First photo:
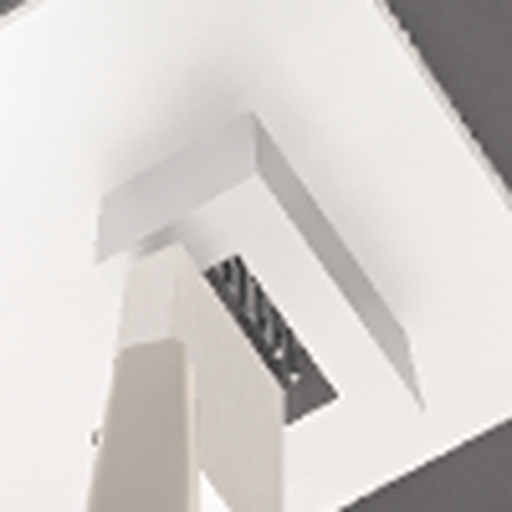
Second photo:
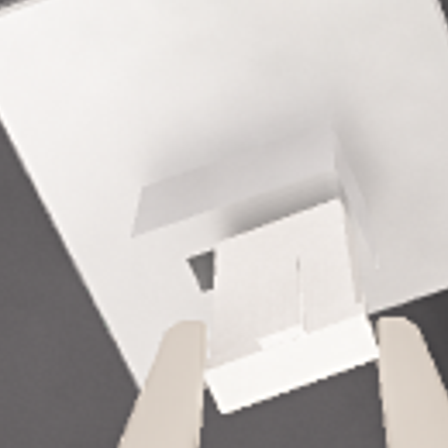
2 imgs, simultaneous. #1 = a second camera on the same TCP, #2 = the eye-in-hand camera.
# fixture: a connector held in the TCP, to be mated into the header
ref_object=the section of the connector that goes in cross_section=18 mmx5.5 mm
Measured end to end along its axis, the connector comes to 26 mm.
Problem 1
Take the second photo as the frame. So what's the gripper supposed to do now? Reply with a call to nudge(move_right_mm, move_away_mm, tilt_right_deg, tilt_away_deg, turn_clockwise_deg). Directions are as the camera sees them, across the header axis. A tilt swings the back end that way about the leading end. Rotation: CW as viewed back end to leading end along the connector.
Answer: nudge(-4.0, 4.7, -2, 3, 0)

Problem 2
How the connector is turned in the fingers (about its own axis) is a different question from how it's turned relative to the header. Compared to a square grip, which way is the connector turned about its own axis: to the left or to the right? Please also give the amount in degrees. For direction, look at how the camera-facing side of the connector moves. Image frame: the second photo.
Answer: 20.5° left
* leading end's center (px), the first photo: x=206, y=327
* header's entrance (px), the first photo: x=262, y=341
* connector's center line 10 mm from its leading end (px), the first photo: x=201, y=394
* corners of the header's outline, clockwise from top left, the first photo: x=182, y=283, x=237, y=252, x=340, y=397, x=286, y=426
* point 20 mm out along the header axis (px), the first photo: x=274, y=487
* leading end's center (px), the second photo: x=285, y=236
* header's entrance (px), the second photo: x=255, y=254
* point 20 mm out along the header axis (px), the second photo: x=251, y=355
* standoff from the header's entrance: 2.4 mm
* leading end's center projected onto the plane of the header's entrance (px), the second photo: x=285, y=225
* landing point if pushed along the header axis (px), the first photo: x=205, y=312
